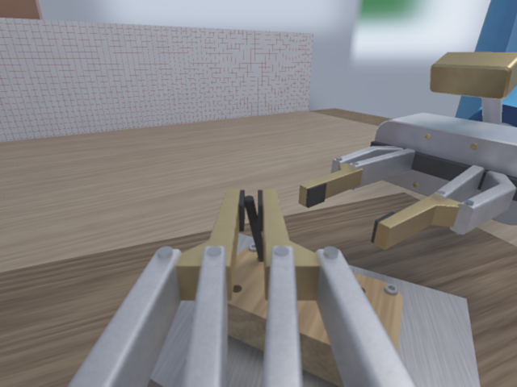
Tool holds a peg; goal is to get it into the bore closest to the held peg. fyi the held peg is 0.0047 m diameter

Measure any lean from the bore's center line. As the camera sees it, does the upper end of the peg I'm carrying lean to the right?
No

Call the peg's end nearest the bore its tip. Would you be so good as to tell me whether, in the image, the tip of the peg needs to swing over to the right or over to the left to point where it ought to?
It needs to swing 9° over to the left.

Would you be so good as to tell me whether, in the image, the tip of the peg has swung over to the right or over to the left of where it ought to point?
It has swung 9° over to the right.

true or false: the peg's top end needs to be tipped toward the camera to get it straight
false
